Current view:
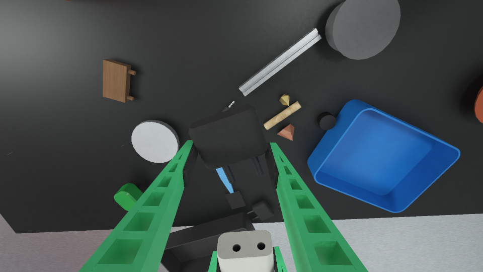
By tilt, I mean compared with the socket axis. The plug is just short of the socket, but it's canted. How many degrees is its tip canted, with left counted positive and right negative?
-14°
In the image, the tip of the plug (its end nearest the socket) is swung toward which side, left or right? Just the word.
right
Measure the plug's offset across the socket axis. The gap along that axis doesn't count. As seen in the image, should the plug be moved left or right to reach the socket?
Left
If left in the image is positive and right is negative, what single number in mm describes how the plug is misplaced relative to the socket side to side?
-3.7 mm
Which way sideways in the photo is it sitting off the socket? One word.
right
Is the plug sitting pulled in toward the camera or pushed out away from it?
Pushed out away from the camera, 3.9 mm.
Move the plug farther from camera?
No
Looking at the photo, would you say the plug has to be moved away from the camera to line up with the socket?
No
